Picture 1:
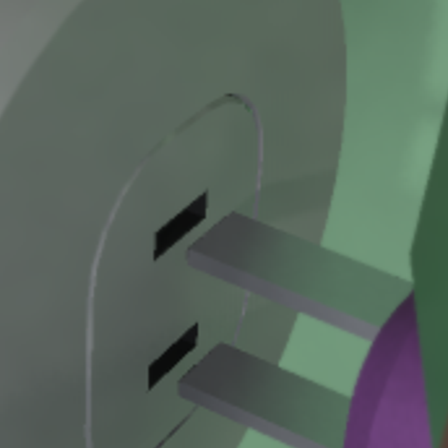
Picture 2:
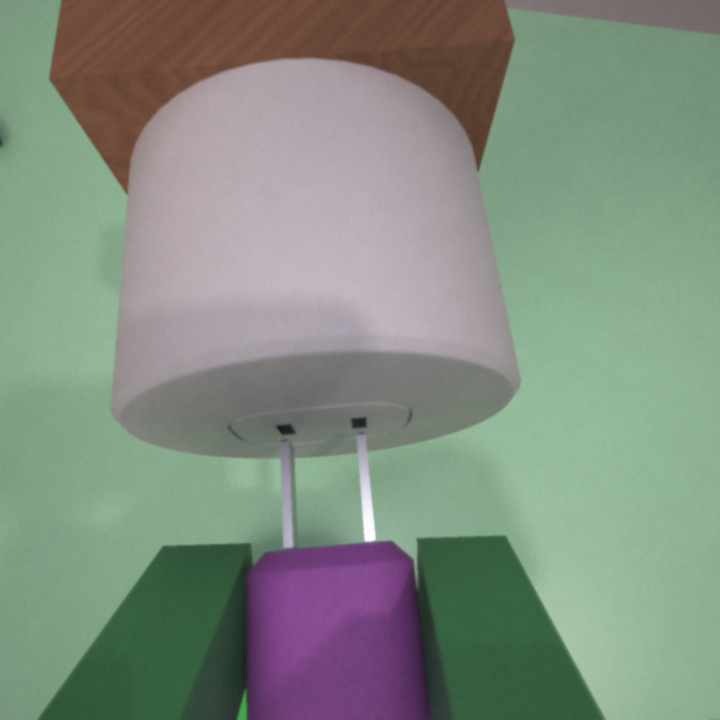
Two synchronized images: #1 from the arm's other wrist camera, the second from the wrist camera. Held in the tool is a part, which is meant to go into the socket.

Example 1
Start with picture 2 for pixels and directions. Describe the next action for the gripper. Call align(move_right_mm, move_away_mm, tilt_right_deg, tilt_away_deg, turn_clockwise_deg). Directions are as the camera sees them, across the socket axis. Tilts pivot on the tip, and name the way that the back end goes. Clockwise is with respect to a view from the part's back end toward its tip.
align(-0.1, 0.3, 0, 0, 0)
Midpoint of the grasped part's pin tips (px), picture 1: (201, 303)
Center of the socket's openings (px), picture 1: (177, 292)
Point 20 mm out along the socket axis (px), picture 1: (404, 387)
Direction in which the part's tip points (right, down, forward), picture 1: [-0.86, -0.38, 0.34]
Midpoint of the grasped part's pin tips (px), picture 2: (324, 439)
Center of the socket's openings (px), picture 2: (322, 426)
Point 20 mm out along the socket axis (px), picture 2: (330, 548)
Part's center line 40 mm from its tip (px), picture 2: (341, 712)
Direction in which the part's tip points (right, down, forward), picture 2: [-0.09, -0.93, 0.35]
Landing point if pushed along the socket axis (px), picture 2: (323, 426)
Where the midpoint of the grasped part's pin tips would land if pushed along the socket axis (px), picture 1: (175, 292)
